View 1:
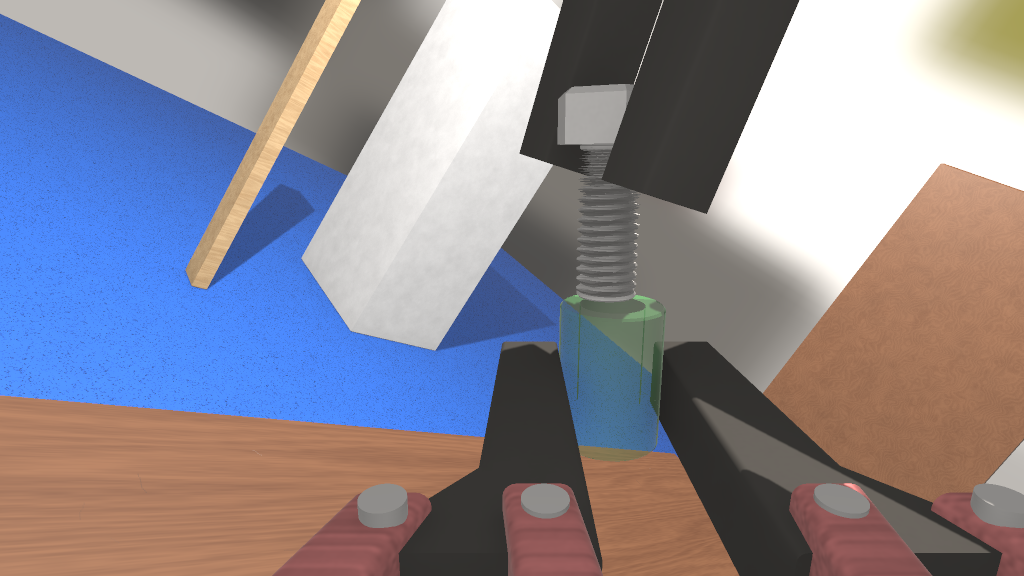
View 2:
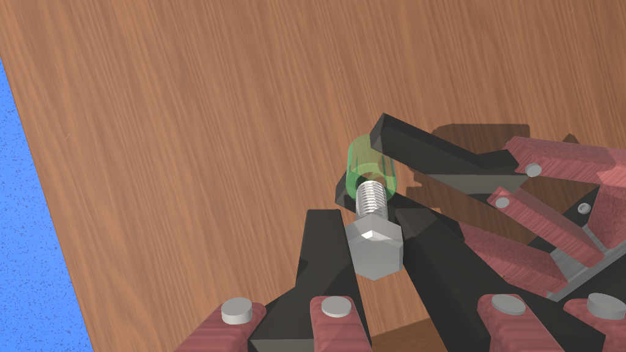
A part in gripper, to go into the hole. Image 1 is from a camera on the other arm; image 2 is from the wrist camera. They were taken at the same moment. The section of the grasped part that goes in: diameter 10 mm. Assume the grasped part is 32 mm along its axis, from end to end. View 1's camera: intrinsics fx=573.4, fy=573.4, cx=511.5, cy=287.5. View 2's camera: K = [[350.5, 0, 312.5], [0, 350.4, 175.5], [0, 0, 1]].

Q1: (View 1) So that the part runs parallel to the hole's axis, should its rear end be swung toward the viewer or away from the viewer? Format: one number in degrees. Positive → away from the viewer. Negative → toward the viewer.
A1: 0
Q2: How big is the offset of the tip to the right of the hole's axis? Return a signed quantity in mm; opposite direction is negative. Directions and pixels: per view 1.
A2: -1.2
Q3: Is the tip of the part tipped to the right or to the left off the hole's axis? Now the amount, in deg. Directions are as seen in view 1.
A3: 0°
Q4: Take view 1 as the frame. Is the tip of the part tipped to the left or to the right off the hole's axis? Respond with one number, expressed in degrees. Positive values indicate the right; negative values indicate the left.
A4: 0
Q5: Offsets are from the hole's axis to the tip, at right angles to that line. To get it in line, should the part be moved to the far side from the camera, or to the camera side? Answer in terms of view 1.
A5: To the far side from the camera, 0.9 mm.
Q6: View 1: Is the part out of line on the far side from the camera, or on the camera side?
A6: On the camera side, 0.9 mm.
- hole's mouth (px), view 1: (612, 304)
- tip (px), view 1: (605, 295)
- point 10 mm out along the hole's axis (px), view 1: (614, 245)
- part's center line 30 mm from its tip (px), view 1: (612, 104)
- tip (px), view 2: (371, 192)
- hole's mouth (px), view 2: (371, 185)
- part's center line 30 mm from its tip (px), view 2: (372, 253)
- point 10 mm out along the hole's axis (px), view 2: (371, 202)
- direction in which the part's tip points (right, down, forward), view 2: [0.13, -0.51, 0.85]
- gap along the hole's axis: 1.8 mm
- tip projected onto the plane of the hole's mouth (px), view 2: (370, 189)
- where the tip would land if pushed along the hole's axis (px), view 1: (605, 305)
